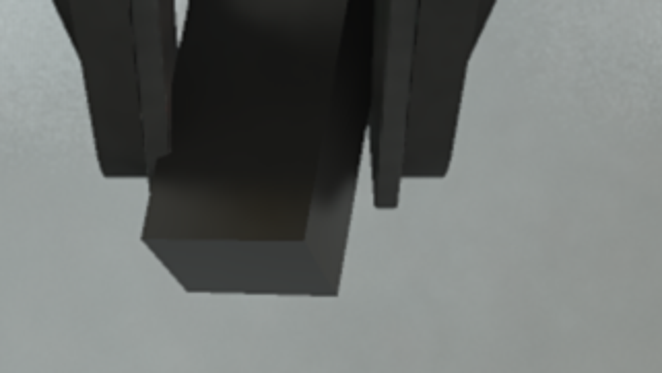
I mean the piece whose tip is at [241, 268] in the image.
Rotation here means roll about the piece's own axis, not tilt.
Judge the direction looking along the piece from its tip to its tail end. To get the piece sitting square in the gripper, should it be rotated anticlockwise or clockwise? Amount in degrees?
18.2° clockwise
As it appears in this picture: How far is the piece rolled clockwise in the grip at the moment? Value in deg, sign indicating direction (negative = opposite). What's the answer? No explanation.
-18.2
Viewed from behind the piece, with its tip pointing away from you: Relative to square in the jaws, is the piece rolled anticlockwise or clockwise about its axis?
Clockwise
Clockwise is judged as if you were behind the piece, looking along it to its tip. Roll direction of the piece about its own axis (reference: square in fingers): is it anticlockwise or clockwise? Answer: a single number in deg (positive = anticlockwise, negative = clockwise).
-18.2
